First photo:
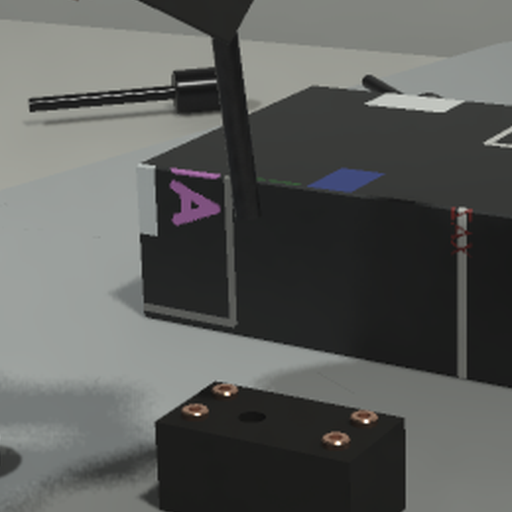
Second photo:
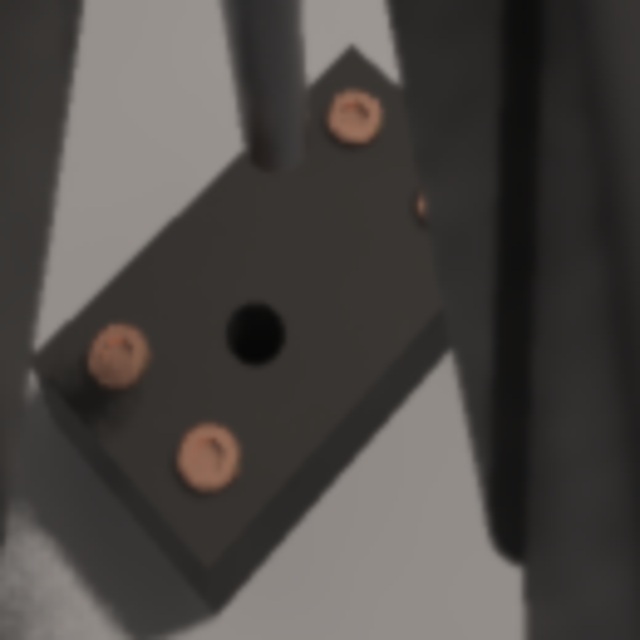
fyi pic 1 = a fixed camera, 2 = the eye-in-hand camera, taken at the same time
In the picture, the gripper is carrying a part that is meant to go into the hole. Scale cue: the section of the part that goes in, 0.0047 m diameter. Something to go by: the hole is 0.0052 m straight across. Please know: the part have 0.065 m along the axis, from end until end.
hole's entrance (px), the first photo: [251, 417]
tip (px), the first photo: [248, 216]
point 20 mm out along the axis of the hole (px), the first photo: [247, 316]
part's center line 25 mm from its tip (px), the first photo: [230, 80]
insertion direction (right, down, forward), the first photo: [0.08, 0.94, 0.32]
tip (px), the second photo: [276, 138]
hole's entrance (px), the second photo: [255, 334]
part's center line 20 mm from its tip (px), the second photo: [263, 25]
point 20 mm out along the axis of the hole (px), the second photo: [248, 248]
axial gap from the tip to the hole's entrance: 0.0398 m
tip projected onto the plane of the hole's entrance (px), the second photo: [283, 332]
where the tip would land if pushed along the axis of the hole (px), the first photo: [255, 422]
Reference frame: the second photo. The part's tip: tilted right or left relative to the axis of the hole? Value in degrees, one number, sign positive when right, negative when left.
2
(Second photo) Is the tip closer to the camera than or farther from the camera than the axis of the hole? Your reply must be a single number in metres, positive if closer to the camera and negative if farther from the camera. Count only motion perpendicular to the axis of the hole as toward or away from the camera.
0.0000
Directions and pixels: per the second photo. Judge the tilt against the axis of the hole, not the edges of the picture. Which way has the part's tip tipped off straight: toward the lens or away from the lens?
Away from the lens, by 5°.
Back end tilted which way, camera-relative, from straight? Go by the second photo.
Toward the camera.
